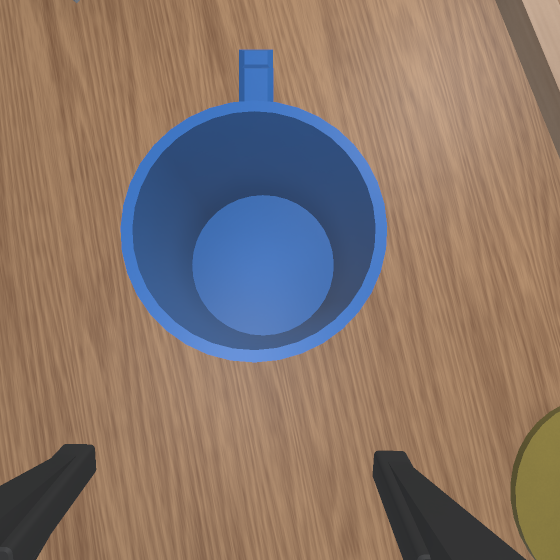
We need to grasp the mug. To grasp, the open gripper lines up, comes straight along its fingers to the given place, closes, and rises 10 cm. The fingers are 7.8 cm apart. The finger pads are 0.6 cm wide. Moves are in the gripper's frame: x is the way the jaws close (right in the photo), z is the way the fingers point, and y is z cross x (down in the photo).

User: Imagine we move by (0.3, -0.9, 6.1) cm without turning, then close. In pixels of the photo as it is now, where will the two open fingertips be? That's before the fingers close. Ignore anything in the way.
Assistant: (169, 349) and (346, 354)

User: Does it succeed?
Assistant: No.
